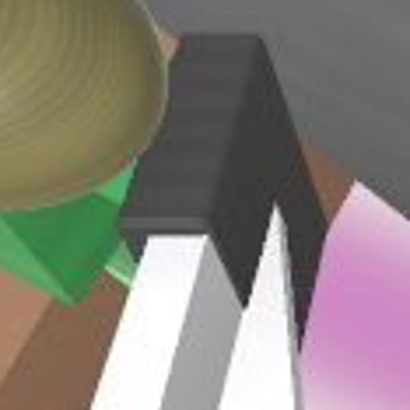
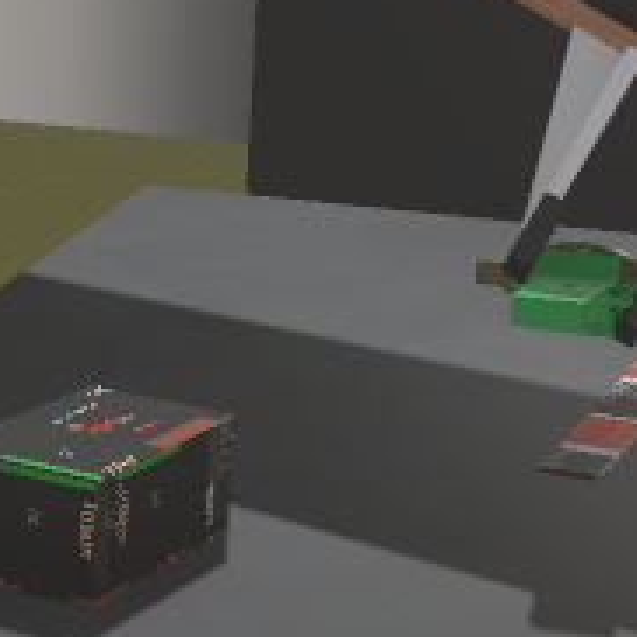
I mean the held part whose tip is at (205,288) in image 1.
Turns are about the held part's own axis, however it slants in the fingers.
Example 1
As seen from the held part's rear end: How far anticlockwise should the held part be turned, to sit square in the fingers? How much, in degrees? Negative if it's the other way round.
25

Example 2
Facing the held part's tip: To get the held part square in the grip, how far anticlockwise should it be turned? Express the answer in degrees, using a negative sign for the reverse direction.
-25

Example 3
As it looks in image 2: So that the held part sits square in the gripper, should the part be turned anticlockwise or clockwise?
Clockwise
